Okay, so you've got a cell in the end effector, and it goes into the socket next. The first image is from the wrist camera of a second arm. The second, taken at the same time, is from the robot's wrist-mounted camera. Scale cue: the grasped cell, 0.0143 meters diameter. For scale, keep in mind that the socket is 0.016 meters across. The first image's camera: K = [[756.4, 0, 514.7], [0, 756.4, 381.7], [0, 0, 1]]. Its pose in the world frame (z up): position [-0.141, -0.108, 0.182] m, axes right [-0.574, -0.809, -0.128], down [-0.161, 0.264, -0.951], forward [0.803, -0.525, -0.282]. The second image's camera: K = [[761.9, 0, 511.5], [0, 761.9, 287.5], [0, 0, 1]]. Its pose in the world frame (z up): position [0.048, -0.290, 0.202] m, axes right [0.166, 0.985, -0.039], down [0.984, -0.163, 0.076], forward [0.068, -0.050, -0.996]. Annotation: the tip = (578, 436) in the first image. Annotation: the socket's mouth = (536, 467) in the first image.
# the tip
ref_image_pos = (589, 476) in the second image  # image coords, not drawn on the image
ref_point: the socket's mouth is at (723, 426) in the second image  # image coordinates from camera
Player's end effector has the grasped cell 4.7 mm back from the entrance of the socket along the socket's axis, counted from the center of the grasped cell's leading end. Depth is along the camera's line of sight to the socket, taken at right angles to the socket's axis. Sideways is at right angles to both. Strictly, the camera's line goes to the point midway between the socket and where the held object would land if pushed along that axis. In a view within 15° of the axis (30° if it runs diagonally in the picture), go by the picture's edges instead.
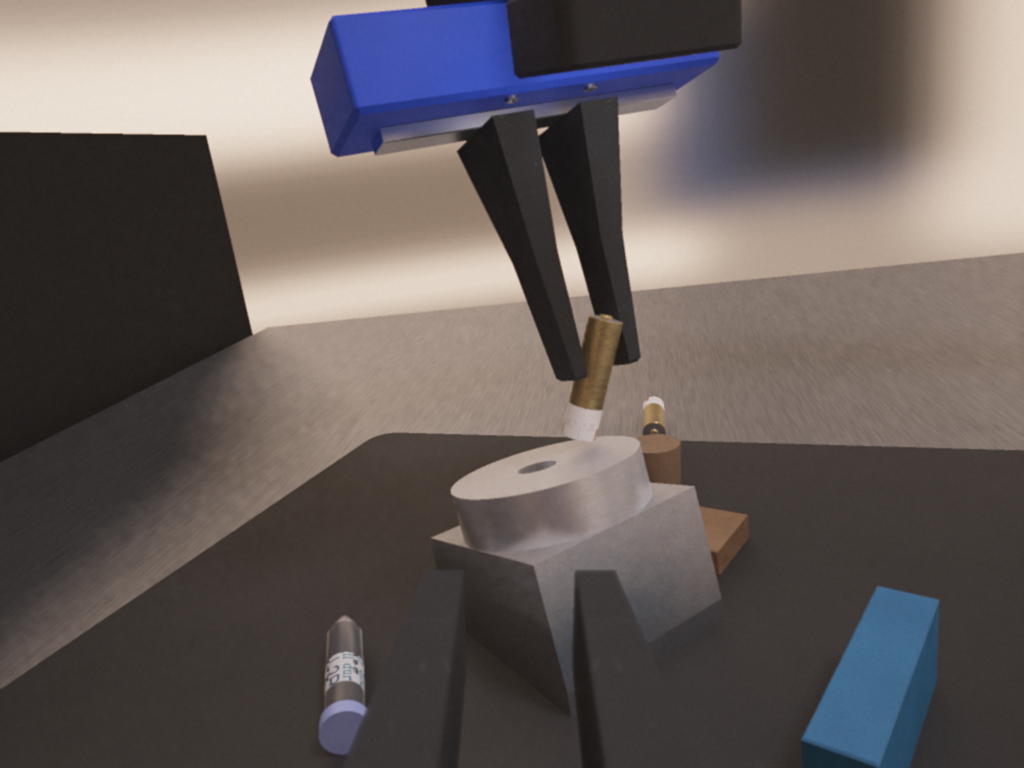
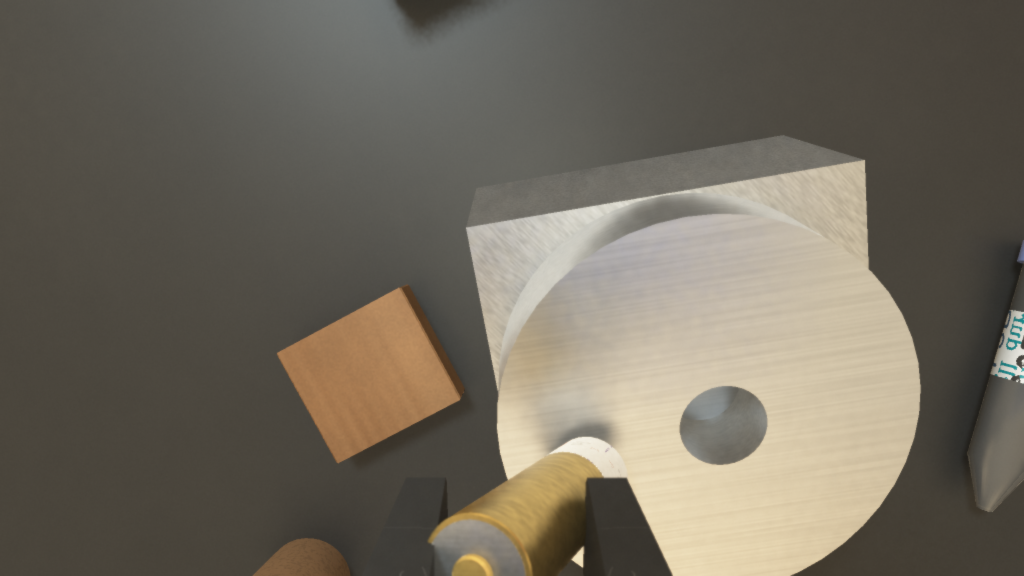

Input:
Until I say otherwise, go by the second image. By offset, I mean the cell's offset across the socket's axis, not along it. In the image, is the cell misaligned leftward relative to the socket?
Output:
Yes
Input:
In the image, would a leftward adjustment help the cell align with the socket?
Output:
No
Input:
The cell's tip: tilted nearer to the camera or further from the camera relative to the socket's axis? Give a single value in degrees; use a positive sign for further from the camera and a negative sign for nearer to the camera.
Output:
+23
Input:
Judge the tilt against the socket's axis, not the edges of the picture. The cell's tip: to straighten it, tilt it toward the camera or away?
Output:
Toward, by 23°.
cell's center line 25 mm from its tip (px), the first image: (592, 378)
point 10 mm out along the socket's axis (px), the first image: (530, 442)
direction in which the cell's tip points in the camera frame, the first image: [-0.20, 0.96, 0.20]
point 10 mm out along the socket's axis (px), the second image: (739, 453)
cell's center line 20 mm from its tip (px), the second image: (554, 506)
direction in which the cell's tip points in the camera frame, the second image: [0.36, 0.00, 0.93]
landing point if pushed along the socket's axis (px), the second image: (587, 463)
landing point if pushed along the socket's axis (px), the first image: (581, 447)
